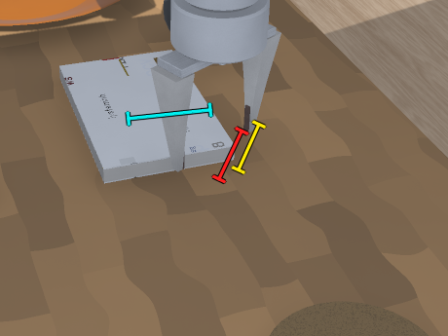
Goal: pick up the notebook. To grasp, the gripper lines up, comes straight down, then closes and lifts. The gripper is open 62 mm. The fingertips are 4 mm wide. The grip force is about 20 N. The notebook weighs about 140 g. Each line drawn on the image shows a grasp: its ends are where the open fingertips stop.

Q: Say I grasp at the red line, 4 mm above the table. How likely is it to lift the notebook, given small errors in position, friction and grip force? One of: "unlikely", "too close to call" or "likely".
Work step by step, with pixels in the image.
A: Open fingertips: (218, 179) and (241, 130)
Way in: clear.
The fingers overlap it by 8 mm from their tips.
They meet a corner or a slope.
That's too steep for friction to hold.
Answer: unlikely
